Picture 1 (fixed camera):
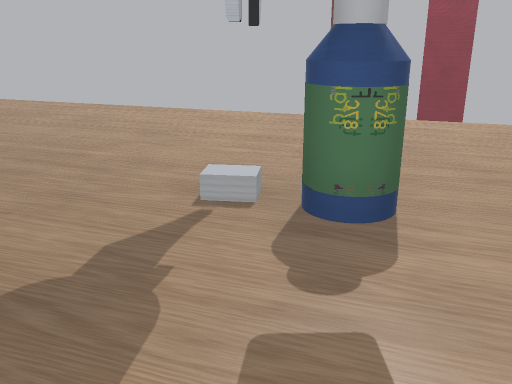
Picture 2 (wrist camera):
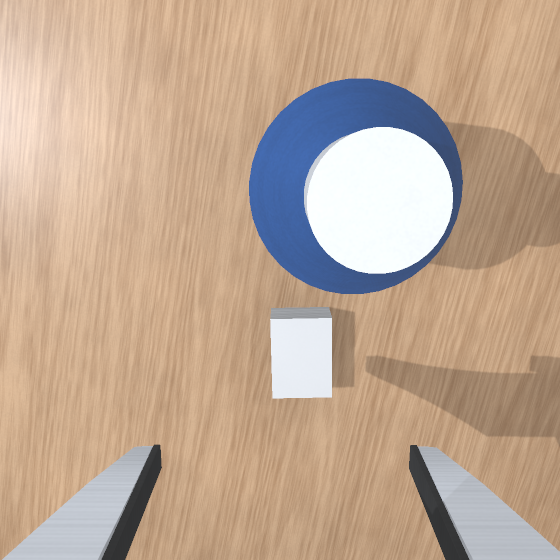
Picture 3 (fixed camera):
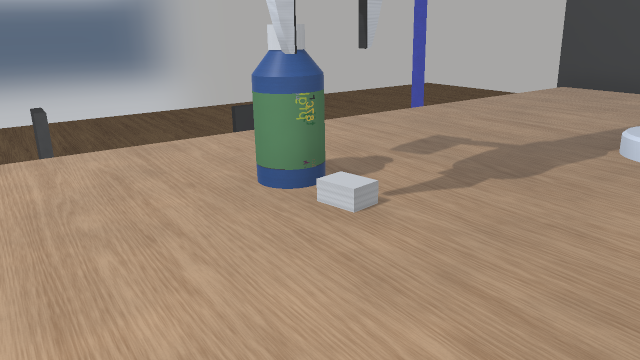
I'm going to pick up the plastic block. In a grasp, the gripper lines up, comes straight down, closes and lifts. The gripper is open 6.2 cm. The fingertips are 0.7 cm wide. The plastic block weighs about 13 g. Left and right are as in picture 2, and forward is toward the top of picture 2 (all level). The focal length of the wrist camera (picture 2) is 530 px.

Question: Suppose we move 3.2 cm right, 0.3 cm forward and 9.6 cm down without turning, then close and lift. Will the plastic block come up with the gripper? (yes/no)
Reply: no

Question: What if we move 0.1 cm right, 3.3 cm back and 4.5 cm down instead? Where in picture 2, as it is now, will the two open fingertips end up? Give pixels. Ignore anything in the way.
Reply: (198, 469) and (377, 469)

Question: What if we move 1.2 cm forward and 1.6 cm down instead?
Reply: (172, 383) and (397, 383)

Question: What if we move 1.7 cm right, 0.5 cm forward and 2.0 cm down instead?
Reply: (235, 401) and (453, 401)

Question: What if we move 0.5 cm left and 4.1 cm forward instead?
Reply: (132, 297) and (398, 297)

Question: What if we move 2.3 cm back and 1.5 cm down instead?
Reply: (177, 499) and (393, 500)

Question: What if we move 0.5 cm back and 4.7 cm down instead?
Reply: (192, 393) and (375, 393)

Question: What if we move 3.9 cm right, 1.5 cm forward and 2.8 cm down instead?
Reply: (313, 359) and (523, 359)

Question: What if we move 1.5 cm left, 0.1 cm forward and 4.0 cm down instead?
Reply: (142, 385) and (333, 386)
